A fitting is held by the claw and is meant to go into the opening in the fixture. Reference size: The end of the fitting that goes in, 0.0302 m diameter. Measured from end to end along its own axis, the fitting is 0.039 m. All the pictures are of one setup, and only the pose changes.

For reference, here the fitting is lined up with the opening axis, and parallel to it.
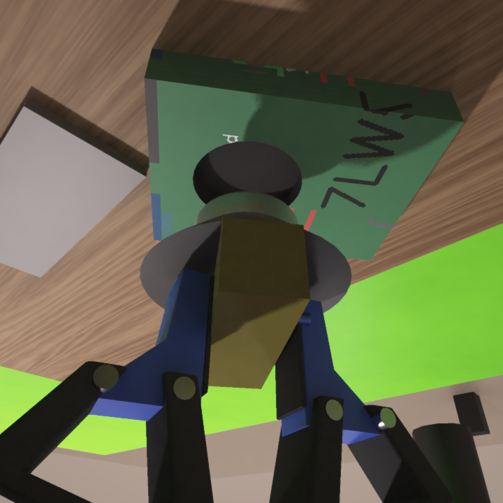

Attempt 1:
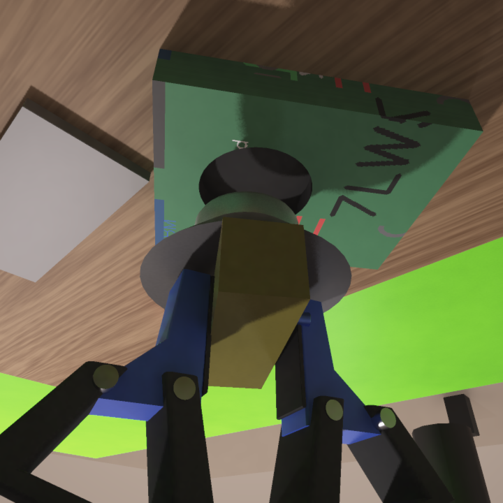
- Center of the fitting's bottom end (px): (246, 224)
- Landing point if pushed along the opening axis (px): (247, 196)
